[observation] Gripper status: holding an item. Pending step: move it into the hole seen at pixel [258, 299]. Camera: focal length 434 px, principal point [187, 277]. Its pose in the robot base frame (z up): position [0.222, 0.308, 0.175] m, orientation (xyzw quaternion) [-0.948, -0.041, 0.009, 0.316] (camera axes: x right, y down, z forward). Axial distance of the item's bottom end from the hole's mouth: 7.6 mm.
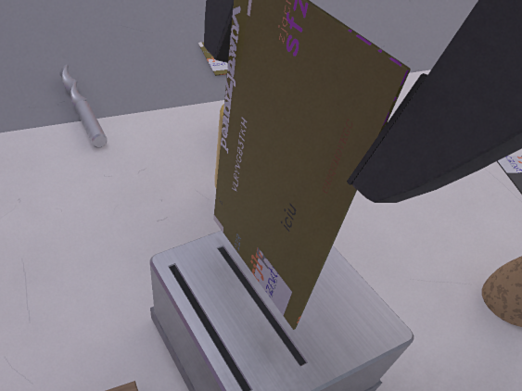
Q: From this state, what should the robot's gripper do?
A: Shift the item 4.8 mm to the right and 6.7 mm nearer to the camera. Then guide it straight in.

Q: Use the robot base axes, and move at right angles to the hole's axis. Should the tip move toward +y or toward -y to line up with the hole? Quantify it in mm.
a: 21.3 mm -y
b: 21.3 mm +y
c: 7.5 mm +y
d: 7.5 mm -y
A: d

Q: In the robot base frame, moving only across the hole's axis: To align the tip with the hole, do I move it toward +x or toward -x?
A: +x

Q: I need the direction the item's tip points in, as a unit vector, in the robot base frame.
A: [-0.01, 0.02, -1.00]

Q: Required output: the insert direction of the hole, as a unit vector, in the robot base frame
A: [0.00, 0.00, -1.00]

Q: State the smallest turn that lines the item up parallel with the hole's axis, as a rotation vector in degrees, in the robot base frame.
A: [-1, 0, 0]
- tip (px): [250, 269]
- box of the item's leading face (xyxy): [215, 221, 293, 326]
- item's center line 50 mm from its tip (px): [276, 154]
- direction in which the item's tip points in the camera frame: [-0.02, 0.59, 0.81]
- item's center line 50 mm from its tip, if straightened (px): [274, 152]
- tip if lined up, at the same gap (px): [261, 287]
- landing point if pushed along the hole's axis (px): [248, 282]
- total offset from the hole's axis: 8.2 mm
